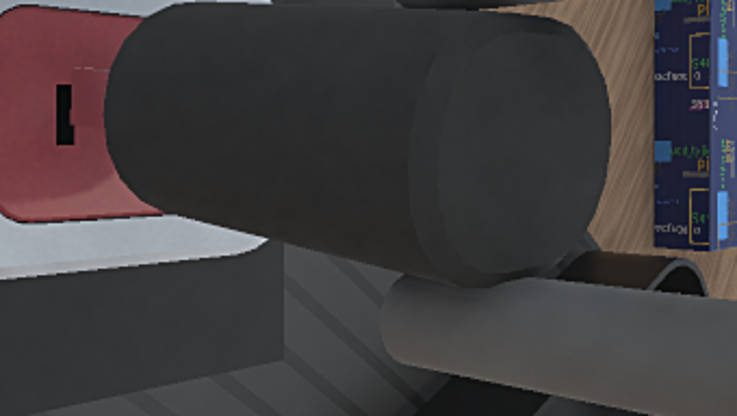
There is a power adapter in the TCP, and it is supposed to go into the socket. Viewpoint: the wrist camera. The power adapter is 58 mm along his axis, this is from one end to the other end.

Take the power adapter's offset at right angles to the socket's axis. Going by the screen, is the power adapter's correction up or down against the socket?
The correction is down on the screen.

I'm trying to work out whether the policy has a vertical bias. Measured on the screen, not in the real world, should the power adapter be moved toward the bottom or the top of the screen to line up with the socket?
Bottom

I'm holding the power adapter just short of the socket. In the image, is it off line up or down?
up

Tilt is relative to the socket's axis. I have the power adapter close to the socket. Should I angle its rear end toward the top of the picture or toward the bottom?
Top

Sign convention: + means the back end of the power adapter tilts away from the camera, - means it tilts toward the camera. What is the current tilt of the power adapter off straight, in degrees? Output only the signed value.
+2
